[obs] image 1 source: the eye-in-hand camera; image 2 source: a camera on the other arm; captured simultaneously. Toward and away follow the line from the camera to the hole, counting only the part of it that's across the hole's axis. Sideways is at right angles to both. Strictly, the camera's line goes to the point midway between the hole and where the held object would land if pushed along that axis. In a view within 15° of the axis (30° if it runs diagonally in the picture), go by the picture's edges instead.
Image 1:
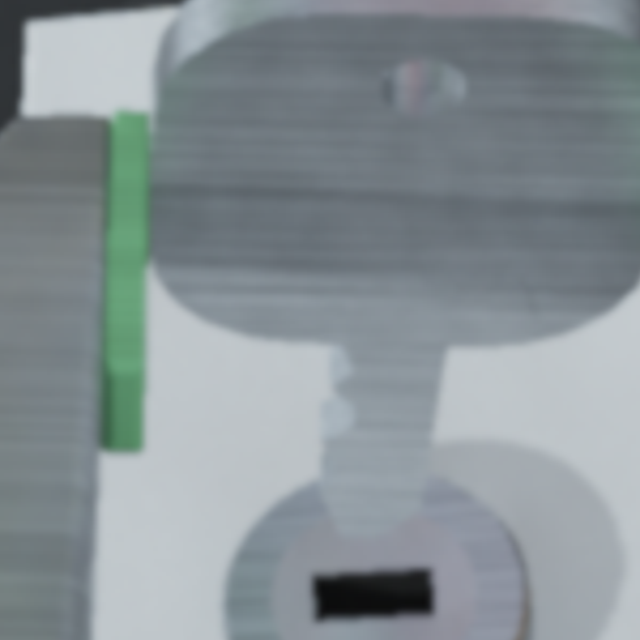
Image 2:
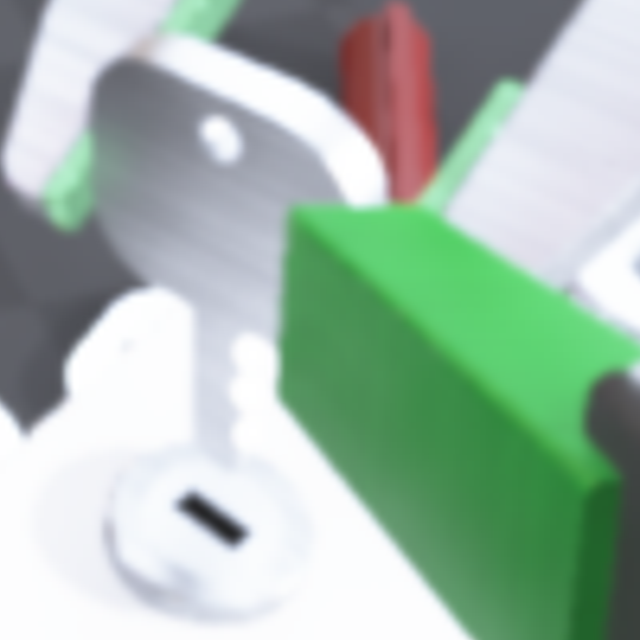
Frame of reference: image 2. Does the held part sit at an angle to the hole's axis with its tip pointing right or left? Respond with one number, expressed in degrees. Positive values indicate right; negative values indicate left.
10.1
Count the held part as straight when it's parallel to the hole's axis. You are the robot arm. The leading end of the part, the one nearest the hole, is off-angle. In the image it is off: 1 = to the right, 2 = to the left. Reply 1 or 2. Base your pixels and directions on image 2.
1
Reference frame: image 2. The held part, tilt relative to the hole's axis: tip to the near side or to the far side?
Near side
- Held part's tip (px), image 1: (357, 518)
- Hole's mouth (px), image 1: (373, 595)
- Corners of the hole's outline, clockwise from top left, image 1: (312, 574), (433, 567), (435, 615), (313, 622)
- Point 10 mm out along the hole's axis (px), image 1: (357, 513)
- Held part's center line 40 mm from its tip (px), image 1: (420, 66)
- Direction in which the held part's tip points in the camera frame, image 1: [0.01, 0.61, 0.79]
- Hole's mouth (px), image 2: (212, 519)
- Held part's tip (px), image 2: (229, 462)
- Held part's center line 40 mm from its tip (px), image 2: (231, 131)
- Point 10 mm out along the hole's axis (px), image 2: (230, 455)
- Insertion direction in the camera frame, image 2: [0.00, 0.63, 0.78]
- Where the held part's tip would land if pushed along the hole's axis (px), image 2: (212, 520)
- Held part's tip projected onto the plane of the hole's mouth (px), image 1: (371, 593)
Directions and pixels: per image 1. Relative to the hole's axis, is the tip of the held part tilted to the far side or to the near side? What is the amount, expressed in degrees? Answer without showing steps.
Near side, 1.3°
